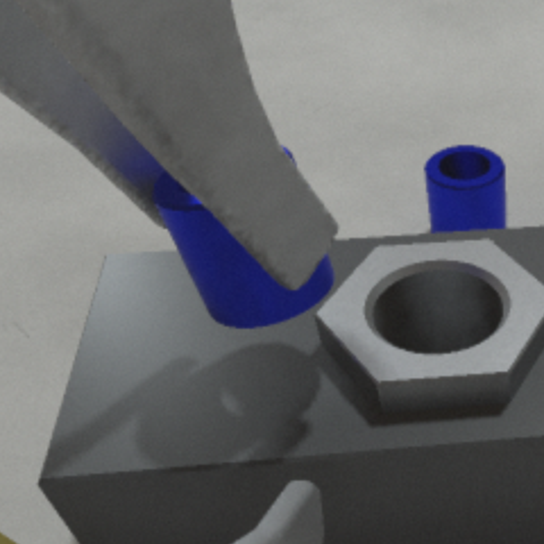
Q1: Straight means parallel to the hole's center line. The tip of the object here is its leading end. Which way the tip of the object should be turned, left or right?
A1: It should be turned to the left.

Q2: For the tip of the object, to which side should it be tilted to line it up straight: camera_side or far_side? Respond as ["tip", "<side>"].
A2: ["tip", "far_side"]

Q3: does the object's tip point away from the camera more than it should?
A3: no

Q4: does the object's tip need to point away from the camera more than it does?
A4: yes

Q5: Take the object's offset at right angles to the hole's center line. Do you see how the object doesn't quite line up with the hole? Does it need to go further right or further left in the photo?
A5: It needs to go further right.

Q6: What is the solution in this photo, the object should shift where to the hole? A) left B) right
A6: B

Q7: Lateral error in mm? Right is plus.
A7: -24.4 mm
